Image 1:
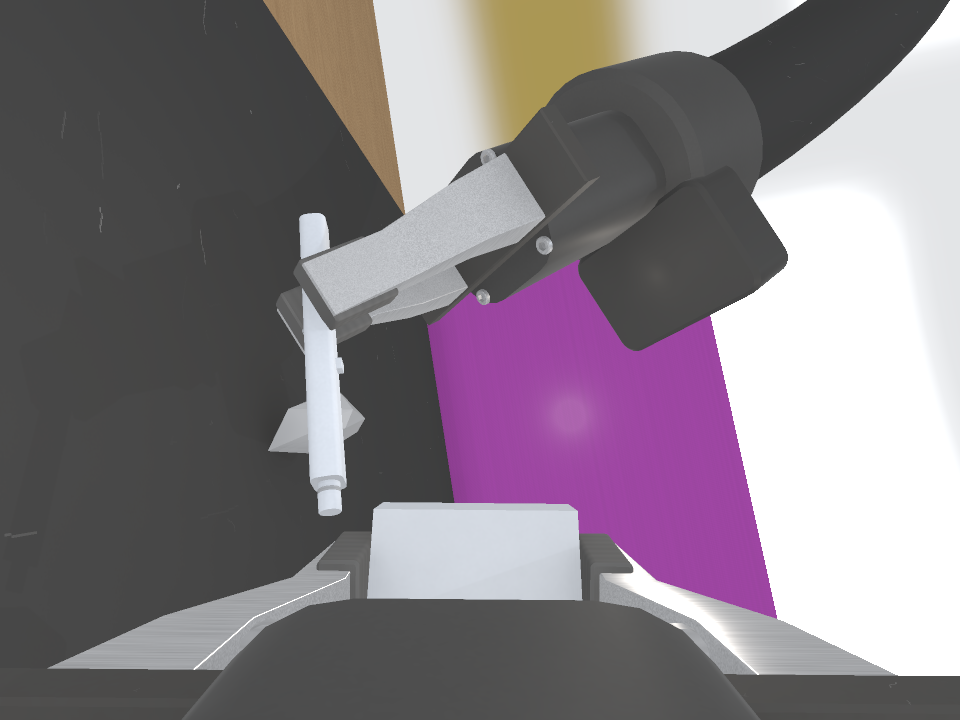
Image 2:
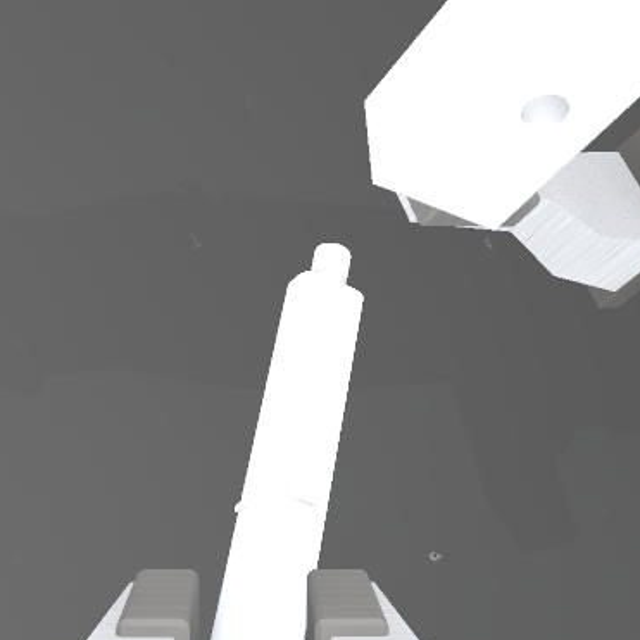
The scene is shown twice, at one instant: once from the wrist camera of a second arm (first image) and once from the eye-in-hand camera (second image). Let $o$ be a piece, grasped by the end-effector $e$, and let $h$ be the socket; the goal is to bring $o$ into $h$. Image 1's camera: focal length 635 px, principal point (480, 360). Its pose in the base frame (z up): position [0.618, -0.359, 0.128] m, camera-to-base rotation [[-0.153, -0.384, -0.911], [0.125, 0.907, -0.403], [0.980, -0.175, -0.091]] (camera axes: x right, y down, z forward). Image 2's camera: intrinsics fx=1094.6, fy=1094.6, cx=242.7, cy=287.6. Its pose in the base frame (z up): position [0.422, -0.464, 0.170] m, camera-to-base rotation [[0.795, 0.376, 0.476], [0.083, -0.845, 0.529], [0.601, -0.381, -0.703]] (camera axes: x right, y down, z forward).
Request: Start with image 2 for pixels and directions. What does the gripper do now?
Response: Tilt the piece's back end 13° right and 3° toward the camera, pivoting on its tip. Move the piece 2.67 cm right and 1.76 cm toward the camera. Then push it straight in.

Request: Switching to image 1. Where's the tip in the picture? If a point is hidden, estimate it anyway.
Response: (330, 512)

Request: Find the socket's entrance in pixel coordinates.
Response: (485, 510)

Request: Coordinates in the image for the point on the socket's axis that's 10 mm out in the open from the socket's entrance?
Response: (485, 457)

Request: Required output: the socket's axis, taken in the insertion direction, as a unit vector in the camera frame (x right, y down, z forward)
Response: [-0.01, 0.92, -0.39]

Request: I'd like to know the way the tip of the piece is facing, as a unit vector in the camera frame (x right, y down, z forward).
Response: [0.17, 0.85, -0.50]

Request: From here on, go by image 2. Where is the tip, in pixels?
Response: (333, 253)

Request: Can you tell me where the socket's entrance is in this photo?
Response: (545, 113)

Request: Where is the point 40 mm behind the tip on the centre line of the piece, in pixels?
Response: (274, 554)

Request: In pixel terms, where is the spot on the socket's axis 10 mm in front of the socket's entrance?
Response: (561, 179)

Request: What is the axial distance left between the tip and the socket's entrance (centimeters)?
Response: 0.06 cm

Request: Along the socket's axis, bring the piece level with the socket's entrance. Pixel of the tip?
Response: (332, 249)

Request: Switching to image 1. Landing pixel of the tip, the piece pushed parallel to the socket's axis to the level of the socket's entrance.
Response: (330, 515)

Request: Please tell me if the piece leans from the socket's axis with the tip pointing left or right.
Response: right
